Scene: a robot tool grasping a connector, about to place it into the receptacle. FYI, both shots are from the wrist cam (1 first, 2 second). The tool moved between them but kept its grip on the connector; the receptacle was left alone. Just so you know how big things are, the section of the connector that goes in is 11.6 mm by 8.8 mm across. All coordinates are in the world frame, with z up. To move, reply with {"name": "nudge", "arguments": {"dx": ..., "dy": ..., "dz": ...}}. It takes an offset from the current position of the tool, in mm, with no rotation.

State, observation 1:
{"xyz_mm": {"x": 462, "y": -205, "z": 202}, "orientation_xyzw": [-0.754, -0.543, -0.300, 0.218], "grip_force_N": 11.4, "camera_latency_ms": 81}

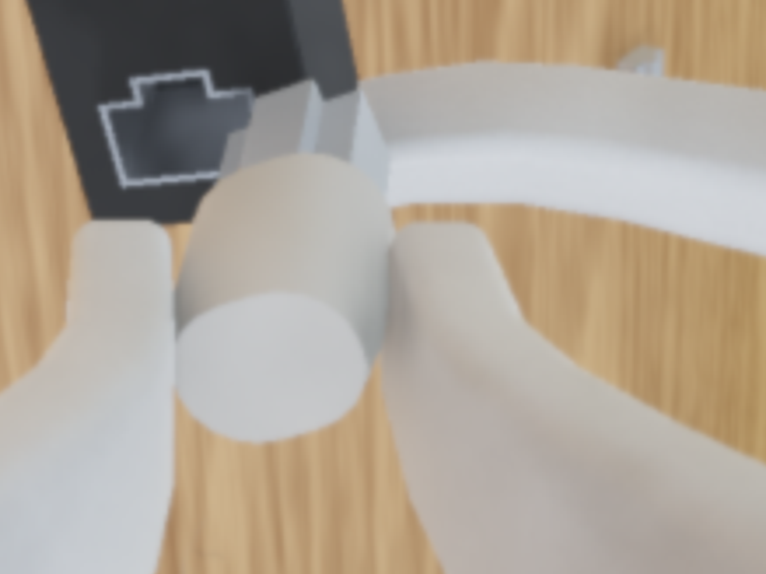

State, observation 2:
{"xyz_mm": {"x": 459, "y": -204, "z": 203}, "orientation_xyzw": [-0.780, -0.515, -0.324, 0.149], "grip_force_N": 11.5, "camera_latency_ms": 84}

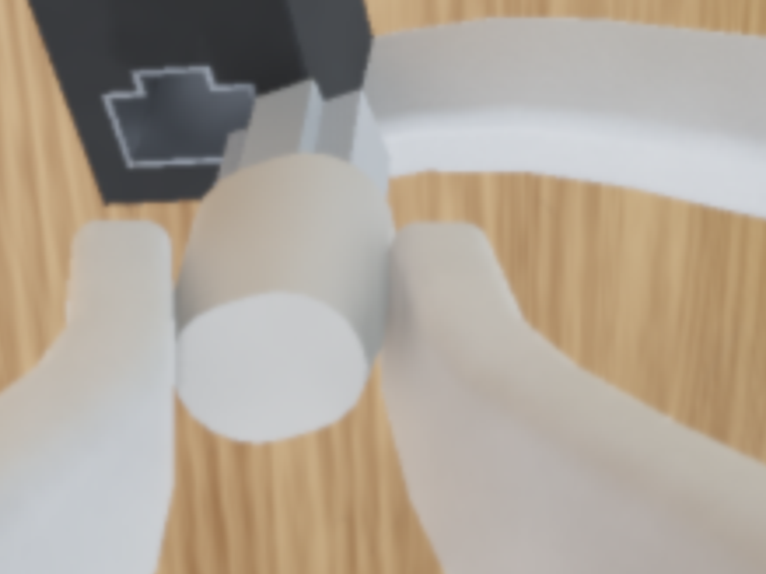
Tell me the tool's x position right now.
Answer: 459 mm
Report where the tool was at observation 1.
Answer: {"x": 462, "y": -205, "z": 202}
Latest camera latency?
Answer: 84 ms
